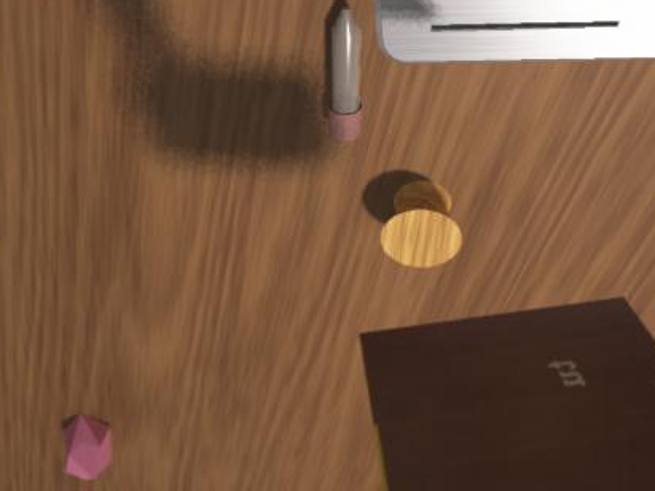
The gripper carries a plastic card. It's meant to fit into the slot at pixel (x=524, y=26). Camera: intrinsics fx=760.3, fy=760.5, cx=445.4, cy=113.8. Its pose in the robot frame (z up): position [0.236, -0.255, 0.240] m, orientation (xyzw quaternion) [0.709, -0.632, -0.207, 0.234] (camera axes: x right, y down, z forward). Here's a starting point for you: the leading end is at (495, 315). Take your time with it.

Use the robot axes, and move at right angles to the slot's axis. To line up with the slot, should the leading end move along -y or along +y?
-y
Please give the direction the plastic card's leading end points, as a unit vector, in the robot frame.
[-0.28, 0.17, -0.94]
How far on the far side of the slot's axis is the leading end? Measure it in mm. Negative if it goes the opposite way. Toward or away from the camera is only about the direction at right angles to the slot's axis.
20.6
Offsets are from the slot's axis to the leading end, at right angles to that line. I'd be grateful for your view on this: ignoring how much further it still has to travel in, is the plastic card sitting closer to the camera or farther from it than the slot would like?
farther
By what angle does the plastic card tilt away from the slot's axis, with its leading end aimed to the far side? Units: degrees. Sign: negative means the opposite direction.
6
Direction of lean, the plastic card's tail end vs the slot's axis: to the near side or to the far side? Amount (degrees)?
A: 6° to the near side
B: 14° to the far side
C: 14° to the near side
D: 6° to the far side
A
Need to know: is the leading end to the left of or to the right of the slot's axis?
left
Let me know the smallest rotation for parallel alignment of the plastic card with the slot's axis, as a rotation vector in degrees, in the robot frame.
[-11, -9, 2]
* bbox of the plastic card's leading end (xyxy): [366, 297, 616, 335]
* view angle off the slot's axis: 23°
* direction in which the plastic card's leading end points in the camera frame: [-0.20, -0.35, 0.91]
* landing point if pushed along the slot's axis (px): (478, 96)
